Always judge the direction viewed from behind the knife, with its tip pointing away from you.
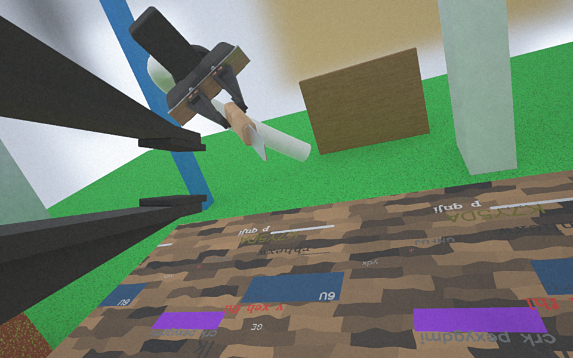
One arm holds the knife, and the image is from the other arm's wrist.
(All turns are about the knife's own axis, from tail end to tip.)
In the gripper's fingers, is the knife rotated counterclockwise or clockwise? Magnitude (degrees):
Counterclockwise, 31 degrees
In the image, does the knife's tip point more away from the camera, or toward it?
Toward
